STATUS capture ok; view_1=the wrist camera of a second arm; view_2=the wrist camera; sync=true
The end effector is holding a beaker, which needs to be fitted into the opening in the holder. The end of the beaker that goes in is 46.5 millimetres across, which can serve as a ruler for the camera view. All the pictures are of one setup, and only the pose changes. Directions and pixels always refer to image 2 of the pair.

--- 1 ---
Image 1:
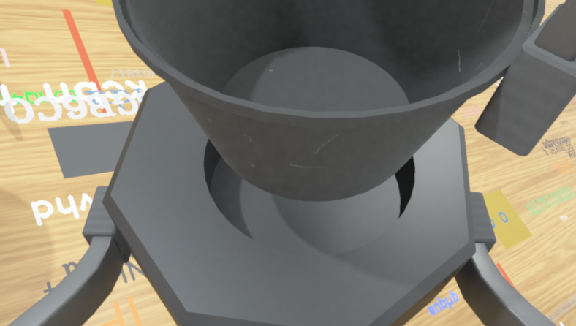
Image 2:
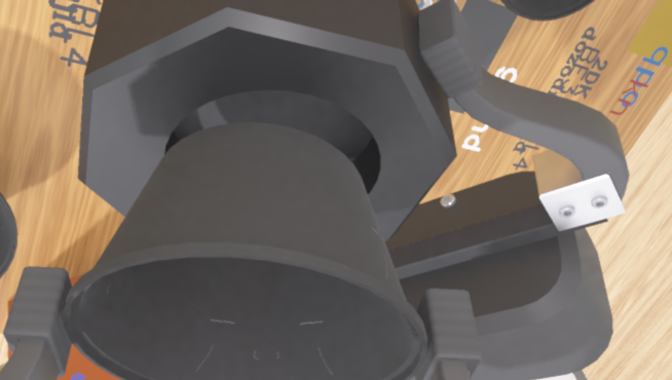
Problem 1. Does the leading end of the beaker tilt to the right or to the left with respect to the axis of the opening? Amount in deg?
Right, 3 degrees

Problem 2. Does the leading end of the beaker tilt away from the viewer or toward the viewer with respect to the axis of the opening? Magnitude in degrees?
0 degrees

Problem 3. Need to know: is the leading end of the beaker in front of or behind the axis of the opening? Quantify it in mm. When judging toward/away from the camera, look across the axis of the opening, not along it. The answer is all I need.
In front, 3.7 mm
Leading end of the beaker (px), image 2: (259, 195)
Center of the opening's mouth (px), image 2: (271, 169)
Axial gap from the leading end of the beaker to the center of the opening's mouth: 10.6 mm

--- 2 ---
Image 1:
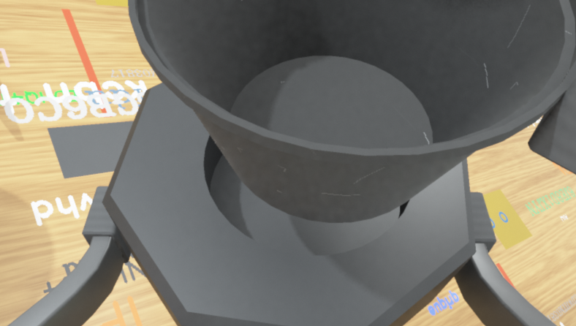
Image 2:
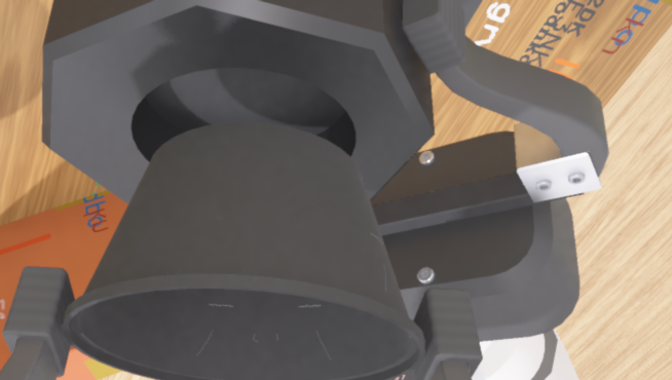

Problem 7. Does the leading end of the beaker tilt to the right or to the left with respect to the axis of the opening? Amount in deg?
Right, 1 degree

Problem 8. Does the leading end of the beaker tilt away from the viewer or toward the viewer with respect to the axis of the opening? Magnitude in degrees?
0 degrees

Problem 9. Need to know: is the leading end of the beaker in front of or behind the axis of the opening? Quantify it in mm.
In front, 1.6 mm
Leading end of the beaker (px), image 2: (254, 185)
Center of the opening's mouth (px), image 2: (243, 141)
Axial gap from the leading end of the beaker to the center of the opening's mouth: 12.1 mm
